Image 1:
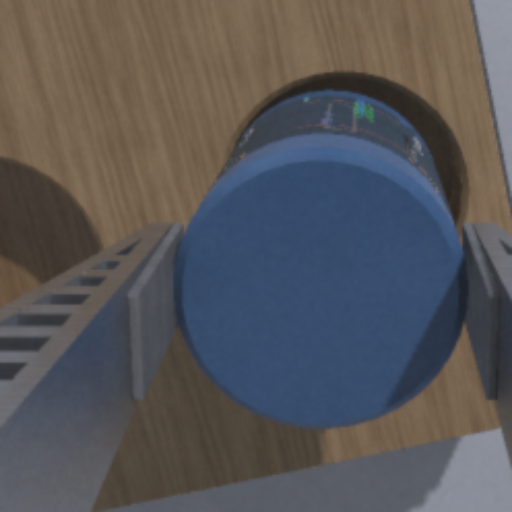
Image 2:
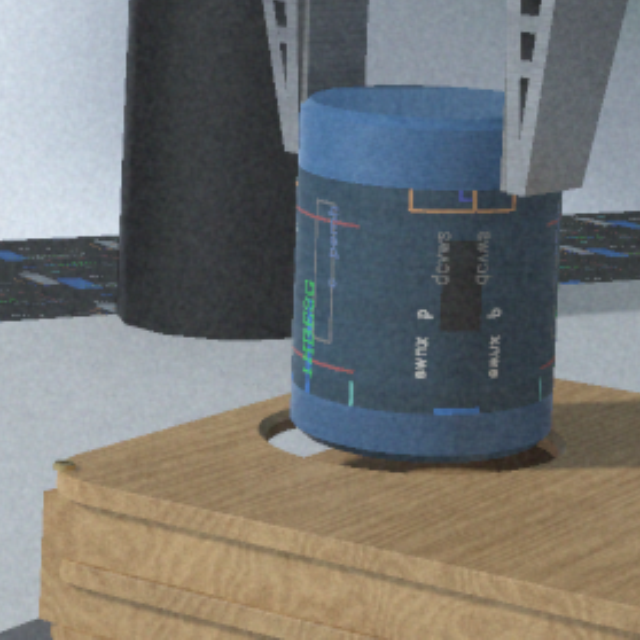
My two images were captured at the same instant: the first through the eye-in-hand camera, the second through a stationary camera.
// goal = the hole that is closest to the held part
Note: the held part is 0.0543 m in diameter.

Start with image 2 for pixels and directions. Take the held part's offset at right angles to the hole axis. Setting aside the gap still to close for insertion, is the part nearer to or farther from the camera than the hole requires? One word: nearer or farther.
nearer
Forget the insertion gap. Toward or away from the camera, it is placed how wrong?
Too much toward the camera
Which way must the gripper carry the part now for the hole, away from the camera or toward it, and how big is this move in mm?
Away from the camera, 3 mm.
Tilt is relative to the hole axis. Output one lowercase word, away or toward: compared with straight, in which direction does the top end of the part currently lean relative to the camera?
toward
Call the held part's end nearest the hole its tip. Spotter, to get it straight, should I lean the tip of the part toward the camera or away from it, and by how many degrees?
Toward the camera, 2°
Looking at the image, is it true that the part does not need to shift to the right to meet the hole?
Yes
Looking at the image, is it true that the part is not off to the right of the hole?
No
